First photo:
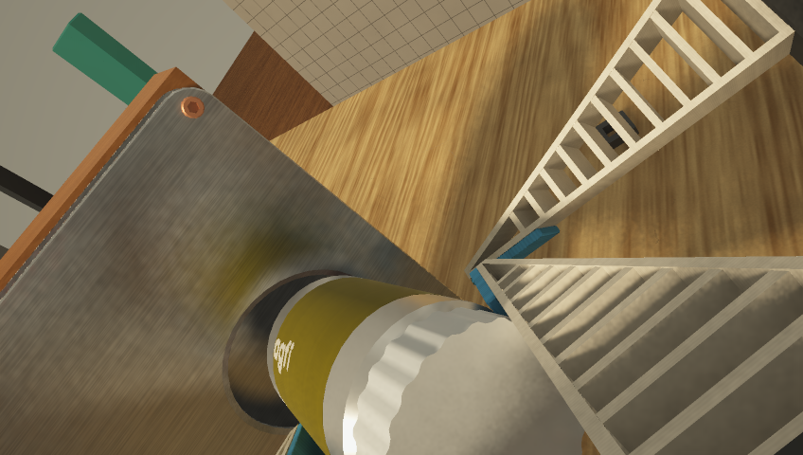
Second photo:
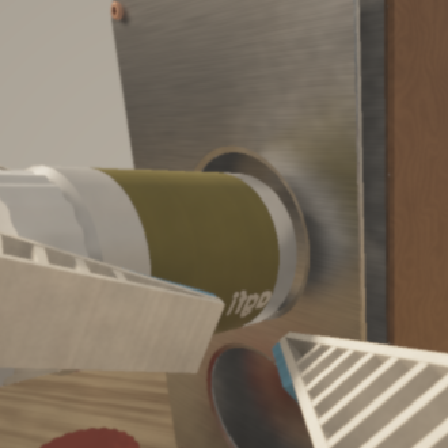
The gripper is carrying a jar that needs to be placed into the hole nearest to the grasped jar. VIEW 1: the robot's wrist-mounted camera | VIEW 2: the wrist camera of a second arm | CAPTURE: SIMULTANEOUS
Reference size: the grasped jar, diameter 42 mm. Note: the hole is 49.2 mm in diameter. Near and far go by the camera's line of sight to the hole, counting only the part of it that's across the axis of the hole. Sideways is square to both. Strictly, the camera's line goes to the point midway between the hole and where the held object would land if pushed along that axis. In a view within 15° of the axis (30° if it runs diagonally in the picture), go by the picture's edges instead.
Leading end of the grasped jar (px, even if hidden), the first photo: [337, 346]
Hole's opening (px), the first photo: [312, 353]
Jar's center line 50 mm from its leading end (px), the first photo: [421, 396]
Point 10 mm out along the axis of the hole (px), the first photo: [325, 368]
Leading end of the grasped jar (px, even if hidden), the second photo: [238, 249]
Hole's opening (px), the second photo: [240, 236]
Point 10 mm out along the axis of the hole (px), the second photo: [215, 245]
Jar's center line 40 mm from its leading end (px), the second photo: [124, 263]
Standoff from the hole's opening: 7.1 mm
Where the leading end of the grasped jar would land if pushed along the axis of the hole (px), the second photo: [256, 243]
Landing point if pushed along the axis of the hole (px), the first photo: [327, 336]
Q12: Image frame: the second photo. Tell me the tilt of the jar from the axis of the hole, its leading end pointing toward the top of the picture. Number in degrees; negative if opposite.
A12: -9
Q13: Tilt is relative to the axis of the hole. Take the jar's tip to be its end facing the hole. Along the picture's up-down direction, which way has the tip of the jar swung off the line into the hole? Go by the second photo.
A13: Downward
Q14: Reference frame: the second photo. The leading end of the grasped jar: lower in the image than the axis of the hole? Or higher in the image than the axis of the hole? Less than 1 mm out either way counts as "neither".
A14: Lower
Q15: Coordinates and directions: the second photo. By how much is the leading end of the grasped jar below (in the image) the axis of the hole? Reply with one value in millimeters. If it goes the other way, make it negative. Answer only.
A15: 3.5
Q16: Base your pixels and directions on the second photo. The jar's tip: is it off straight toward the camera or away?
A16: Away, by 11°.
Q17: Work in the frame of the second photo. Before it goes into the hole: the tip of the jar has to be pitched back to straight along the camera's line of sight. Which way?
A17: Toward the lens
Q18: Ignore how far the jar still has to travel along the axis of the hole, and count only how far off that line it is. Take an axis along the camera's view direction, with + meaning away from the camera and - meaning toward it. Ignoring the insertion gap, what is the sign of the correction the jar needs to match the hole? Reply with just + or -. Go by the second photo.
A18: +
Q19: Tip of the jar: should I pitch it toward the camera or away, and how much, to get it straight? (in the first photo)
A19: Toward, 13°
